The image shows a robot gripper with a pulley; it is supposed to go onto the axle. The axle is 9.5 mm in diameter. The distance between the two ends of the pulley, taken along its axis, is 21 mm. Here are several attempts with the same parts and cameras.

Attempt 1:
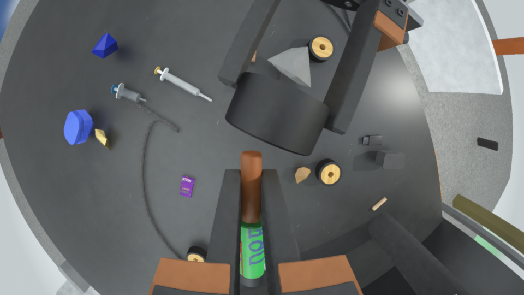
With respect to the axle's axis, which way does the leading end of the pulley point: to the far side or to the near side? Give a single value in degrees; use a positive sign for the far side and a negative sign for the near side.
1.2

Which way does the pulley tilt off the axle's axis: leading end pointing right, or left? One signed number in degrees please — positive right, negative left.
-21.9

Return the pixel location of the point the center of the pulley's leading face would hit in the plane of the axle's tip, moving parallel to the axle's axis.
(267, 152)

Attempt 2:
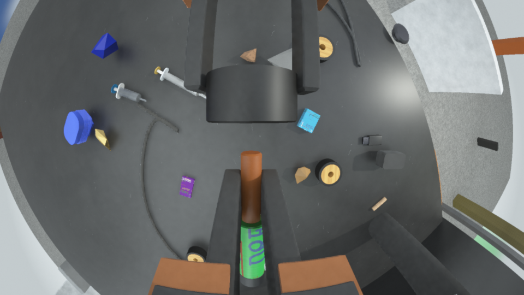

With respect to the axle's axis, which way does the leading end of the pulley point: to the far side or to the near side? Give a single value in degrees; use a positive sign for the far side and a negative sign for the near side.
-0.9

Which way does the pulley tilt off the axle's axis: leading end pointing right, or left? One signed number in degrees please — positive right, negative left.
0.8

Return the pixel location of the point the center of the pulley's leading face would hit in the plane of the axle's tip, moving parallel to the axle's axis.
(251, 150)

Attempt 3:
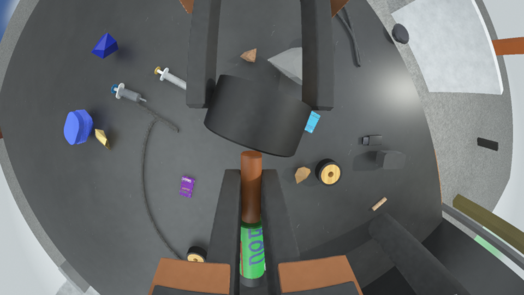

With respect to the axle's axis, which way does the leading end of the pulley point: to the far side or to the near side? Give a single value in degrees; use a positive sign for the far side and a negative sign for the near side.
1.5

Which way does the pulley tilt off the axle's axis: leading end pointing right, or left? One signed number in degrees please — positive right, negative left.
-19.1

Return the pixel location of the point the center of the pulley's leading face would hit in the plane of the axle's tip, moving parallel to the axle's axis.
(249, 153)

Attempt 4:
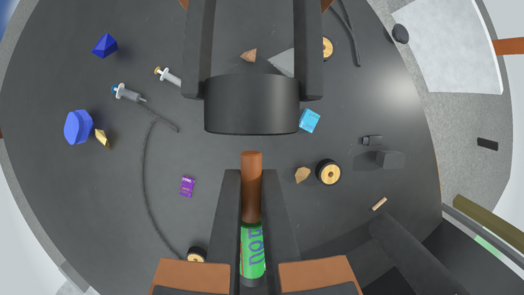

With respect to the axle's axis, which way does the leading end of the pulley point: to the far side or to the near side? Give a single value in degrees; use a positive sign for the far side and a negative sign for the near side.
0.0

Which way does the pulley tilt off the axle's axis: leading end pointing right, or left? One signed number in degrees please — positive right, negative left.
0.0

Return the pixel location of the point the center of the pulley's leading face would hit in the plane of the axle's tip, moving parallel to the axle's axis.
(251, 152)

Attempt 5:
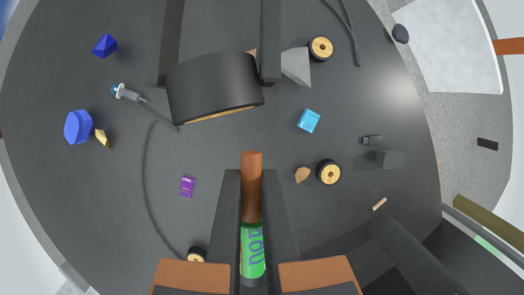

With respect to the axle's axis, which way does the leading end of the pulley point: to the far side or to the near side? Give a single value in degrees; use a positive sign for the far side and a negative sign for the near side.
-2.2

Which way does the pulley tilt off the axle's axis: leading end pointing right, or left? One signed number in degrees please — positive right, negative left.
13.3

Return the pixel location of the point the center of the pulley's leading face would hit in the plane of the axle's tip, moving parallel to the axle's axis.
(219, 151)

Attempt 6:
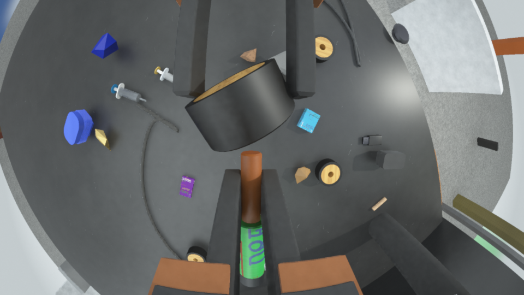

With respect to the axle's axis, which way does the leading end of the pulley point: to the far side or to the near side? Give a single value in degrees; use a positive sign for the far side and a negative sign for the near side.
17.6

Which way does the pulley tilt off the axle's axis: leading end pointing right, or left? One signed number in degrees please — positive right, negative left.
27.7

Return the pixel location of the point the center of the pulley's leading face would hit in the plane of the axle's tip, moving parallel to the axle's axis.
(251, 152)

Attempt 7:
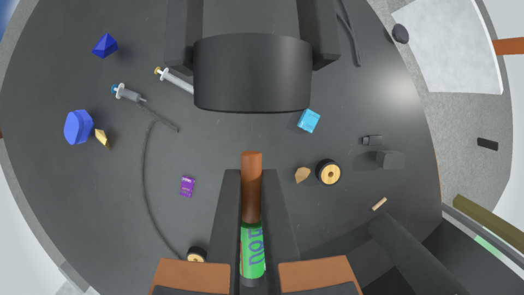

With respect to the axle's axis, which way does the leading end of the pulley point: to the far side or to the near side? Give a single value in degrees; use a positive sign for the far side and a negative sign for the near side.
10.5

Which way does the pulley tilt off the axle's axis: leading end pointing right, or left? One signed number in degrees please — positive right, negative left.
-0.2

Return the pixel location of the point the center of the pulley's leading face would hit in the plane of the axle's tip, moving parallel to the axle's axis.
(251, 160)

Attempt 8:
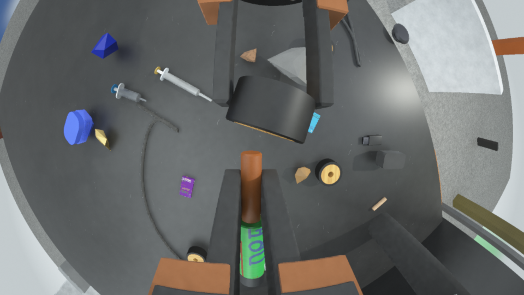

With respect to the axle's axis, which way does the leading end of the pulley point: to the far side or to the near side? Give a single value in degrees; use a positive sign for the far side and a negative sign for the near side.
-6.7

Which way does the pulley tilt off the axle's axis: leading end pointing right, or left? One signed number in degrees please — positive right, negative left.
-17.1

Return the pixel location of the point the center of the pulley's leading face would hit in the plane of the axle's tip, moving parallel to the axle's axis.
(263, 147)
